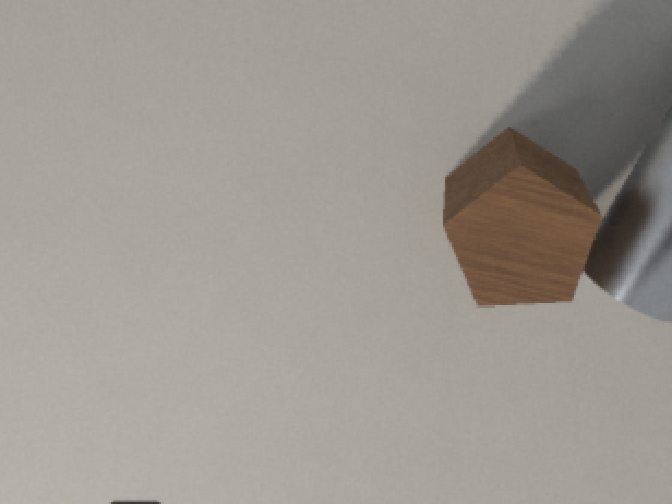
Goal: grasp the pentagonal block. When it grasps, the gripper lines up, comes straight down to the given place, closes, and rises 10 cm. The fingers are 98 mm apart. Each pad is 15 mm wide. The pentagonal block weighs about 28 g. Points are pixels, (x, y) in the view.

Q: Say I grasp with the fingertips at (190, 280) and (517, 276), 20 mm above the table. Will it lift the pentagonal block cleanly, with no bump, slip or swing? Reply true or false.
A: false
